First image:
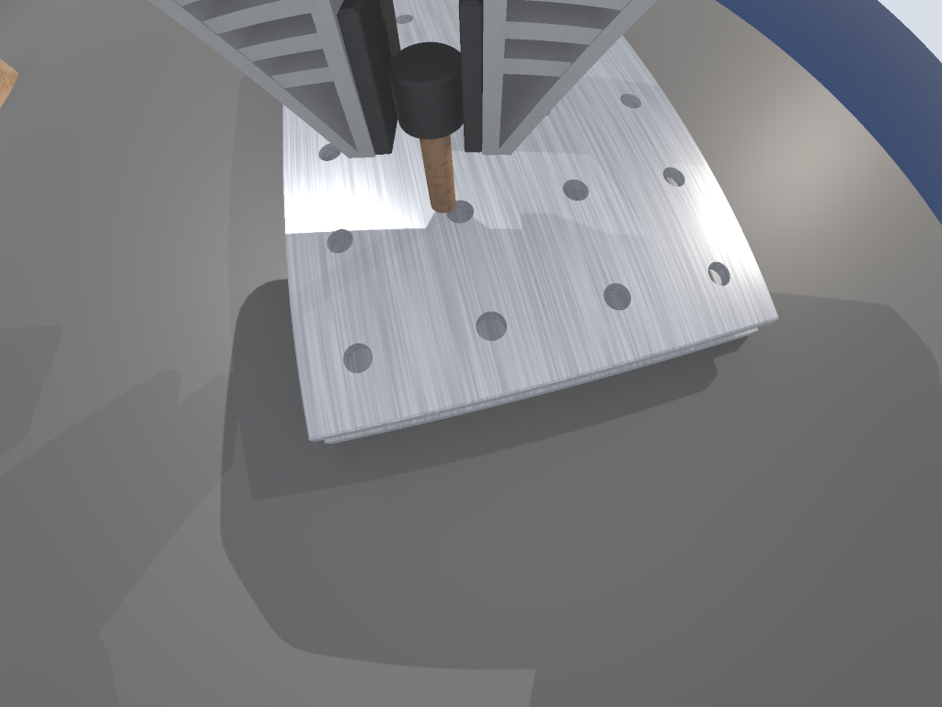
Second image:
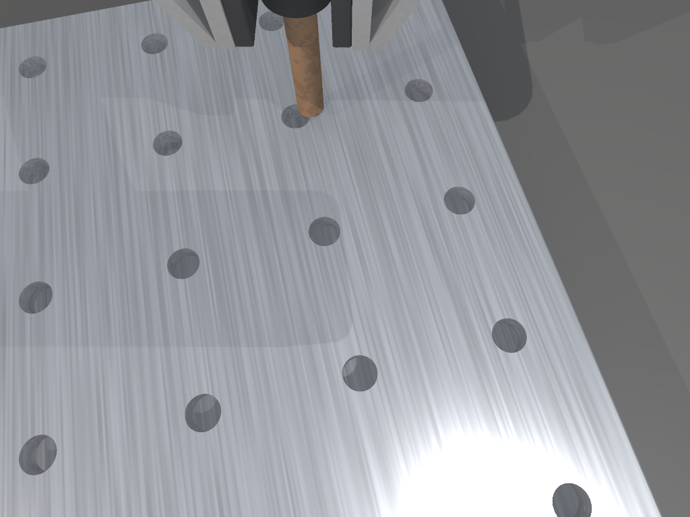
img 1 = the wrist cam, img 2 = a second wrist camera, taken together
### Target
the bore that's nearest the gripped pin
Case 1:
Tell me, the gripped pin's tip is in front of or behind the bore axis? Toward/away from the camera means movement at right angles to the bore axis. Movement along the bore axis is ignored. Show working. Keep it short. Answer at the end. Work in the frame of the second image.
The second image: tip at [310, 107], bore at [295, 116]
The first image: tip at [443, 203], bore at [459, 211]
Let g be the gap along the axis, d the offset away from the second image's camera, and s the offset to the right in the second image
s ≈ 3.0 mm
In the second image it looks 1.0 mm out along the axis: 0.61 g + 0.79 d - 0.02 s = 1.0
In the first image it looks 1.7 mm out along the axis: 0.54 g - 0.84 d - 0.07 s = 1.7
Solving: g = 2.6 mm, d = -0.6 mm
Answer: in front
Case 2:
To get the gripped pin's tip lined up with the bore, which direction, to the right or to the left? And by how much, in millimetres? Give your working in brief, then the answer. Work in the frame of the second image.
Tip at [310, 107], bore at [295, 116]
Gap along the axis ≈ 2.6 mm
Pushed straight in, it lands at [311, 116]
Its miss has a component of 16.0 px to the right
Scale that way ≈ 5.39 px/mm
Offset = 16.0 / 5.39 = 3.0 mm
Answer: 3.0 mm left
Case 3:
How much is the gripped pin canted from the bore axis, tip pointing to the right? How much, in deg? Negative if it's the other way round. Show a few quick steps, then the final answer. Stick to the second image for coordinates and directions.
Tip at [310, 107]
20 mm back along its center line: [299, 13]
If it were straight, that would be at [299, 13]
The difference has a component of 0.0 px to the right
At about 7.28 px/mm, that's 0.0 / 7.28 = 0.0 mm
Its back end leans asin(0.0 / 20) = 0° that way
Answer: 0
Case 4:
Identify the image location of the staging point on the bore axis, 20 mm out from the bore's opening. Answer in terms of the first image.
[455, 143]
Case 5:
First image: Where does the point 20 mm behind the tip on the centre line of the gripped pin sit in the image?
[434, 132]
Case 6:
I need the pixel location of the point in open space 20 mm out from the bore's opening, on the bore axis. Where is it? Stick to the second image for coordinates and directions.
[280, 28]
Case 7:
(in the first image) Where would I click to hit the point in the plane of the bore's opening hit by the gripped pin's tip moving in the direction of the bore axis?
[444, 211]
